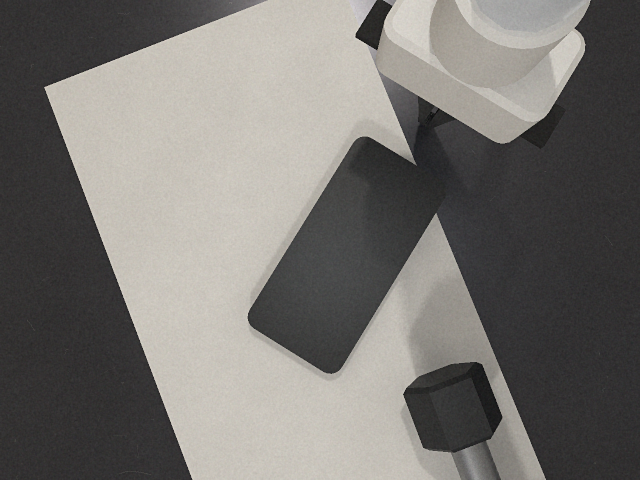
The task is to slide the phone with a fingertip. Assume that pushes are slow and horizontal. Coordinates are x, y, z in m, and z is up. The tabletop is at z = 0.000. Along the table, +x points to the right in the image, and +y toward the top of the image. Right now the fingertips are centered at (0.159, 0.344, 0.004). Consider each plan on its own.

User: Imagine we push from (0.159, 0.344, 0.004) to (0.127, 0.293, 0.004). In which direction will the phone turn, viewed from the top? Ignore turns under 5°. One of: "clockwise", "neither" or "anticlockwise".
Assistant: neither

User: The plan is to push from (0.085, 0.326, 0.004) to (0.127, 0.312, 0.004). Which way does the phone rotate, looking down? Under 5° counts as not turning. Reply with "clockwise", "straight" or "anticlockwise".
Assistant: clockwise

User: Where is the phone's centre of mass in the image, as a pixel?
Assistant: (347, 253)

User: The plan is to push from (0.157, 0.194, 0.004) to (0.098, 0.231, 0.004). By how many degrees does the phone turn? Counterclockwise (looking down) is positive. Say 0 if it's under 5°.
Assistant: -18

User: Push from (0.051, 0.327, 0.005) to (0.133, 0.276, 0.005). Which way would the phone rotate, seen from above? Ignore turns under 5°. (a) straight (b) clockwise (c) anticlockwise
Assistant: b

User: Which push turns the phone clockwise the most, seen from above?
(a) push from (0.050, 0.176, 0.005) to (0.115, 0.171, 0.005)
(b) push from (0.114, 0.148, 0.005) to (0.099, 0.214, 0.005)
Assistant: (b)

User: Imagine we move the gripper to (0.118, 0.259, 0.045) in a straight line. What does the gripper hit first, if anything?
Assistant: Nothing

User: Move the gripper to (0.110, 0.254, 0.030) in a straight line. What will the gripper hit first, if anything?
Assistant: Nothing

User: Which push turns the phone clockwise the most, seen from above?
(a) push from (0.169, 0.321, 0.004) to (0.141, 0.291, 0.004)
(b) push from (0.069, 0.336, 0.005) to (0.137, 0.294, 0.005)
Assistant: (b)

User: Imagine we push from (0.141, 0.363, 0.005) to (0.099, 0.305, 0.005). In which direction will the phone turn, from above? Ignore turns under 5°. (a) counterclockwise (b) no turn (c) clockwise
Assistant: a

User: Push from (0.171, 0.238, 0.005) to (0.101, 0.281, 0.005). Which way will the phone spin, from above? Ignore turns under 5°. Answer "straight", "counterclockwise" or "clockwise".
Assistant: counterclockwise

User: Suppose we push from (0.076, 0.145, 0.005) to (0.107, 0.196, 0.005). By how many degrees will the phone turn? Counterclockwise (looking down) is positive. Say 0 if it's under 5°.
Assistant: 8
